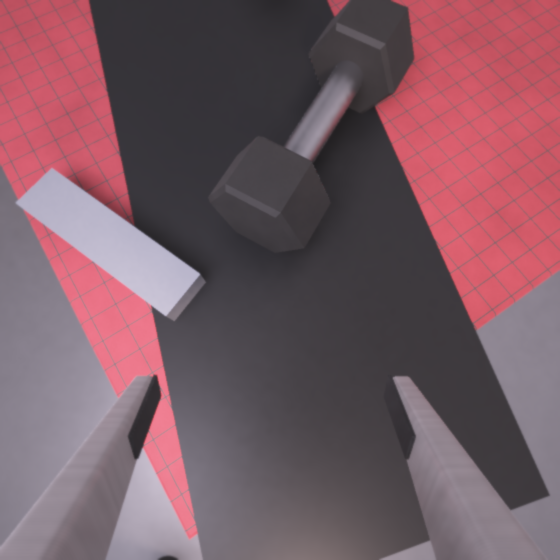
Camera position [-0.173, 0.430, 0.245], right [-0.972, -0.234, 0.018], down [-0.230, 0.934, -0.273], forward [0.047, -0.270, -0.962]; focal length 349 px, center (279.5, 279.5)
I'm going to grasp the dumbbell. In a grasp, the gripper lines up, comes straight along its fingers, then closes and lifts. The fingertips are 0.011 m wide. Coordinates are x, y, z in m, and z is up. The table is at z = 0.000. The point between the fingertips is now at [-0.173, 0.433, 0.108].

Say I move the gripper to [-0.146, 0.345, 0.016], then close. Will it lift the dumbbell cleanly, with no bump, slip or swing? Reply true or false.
false

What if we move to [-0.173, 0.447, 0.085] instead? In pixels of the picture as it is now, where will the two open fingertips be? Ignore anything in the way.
[165, 419] and [364, 419]

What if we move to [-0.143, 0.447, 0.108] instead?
[67, 404] and [298, 405]

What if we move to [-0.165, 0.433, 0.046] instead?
[179, 379] and [335, 379]

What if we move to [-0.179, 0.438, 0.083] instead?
[186, 399] and [380, 399]

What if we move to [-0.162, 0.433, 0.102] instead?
[136, 377] and [352, 378]

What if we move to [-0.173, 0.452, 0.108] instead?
[142, 440] and [377, 440]

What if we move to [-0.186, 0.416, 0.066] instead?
[221, 356] and [390, 357]

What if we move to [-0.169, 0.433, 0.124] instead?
[132, 382] and [388, 383]
